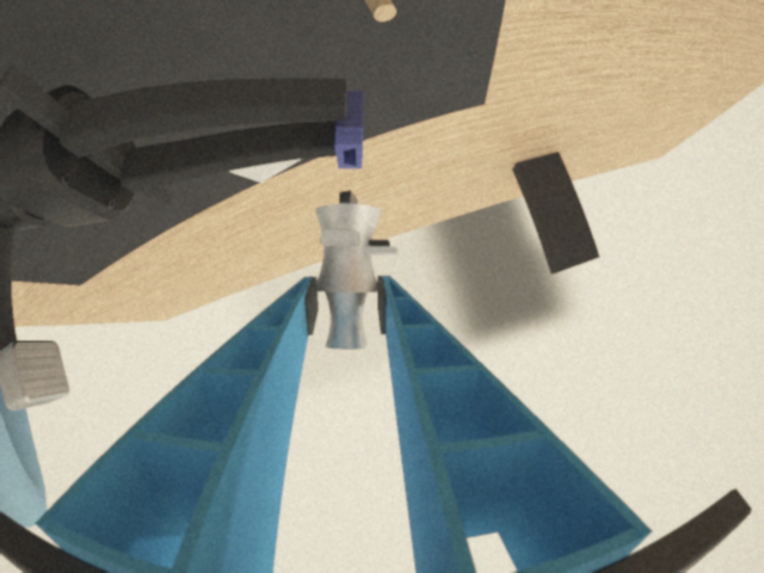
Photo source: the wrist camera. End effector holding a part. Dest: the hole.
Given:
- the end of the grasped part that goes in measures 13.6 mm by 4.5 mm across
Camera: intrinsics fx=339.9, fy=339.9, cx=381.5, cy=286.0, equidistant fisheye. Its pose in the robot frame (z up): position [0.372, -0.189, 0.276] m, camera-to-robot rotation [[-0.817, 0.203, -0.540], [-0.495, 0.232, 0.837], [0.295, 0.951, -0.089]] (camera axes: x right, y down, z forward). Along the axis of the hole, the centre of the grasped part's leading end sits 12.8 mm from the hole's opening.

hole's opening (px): (349, 157)
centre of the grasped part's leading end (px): (348, 194)
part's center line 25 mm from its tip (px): (347, 264)
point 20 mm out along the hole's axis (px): (348, 209)
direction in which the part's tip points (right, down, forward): [0.01, -1.00, -0.02]
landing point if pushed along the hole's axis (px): (349, 163)
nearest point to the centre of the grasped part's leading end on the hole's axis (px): (348, 189)
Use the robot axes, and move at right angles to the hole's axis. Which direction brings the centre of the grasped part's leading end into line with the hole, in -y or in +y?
-y
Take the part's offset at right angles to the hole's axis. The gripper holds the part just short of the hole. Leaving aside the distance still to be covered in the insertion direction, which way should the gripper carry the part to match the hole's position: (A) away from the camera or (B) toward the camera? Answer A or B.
B
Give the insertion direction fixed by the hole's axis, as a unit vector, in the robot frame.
[-0.26, -0.13, -0.96]
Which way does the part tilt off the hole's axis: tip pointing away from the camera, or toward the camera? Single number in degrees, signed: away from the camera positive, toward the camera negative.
-8
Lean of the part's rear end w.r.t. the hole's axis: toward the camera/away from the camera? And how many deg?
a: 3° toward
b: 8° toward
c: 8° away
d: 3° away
c
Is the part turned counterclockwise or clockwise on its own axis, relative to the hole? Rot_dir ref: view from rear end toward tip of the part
counterclockwise
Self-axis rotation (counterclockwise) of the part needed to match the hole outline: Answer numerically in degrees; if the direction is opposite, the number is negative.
-10
